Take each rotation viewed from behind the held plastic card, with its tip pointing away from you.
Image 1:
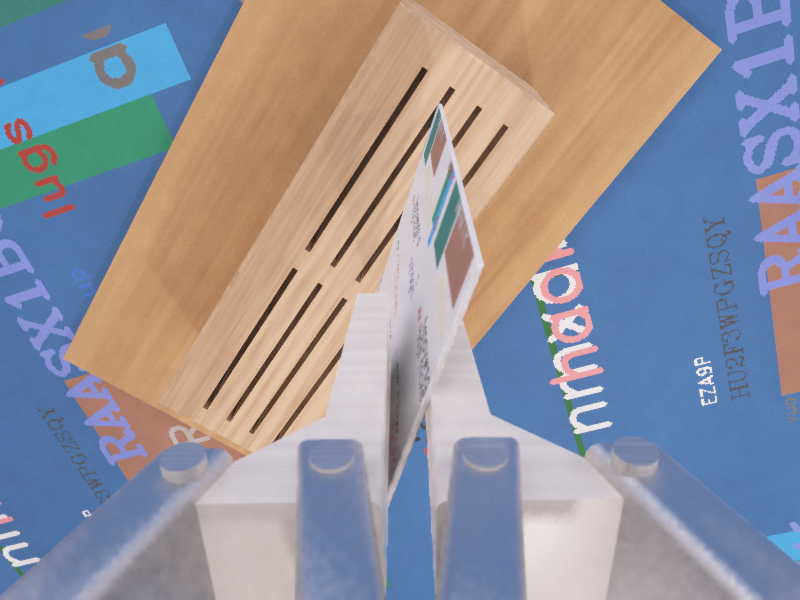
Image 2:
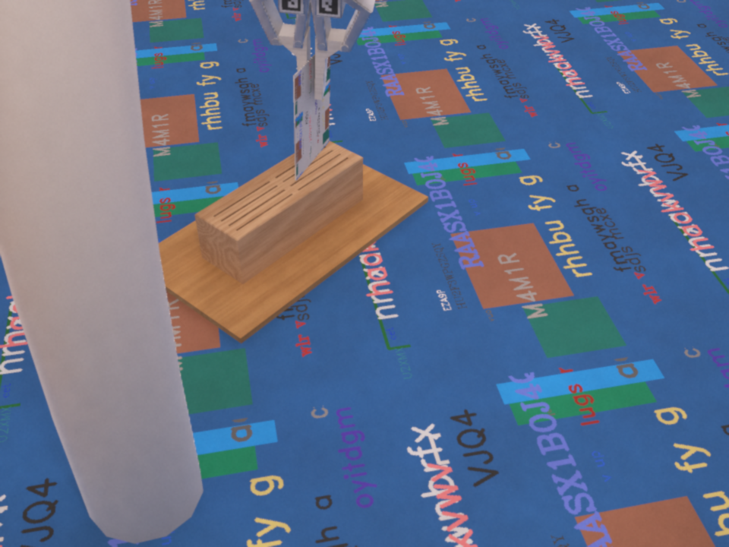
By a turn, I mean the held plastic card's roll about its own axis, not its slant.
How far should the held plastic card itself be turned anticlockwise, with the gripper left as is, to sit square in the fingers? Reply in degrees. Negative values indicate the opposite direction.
18
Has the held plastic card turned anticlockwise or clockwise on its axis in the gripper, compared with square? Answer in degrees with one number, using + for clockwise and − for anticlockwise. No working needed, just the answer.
18
